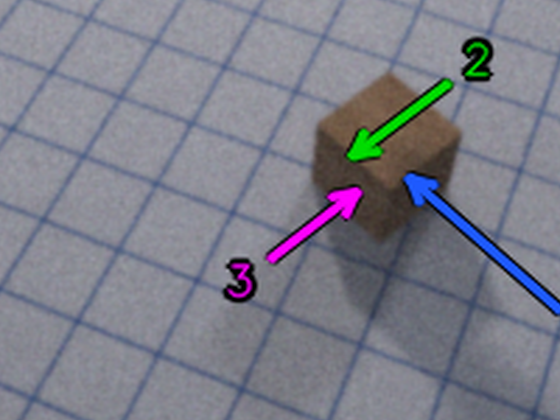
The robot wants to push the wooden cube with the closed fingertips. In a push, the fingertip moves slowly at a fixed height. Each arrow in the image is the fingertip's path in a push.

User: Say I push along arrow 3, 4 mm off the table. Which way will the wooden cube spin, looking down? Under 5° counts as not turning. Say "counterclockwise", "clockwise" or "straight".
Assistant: straight
